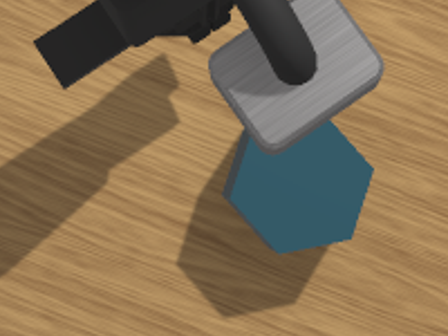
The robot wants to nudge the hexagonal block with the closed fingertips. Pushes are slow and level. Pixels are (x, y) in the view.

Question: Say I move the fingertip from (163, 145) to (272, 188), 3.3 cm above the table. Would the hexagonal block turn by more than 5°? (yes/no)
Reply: yes
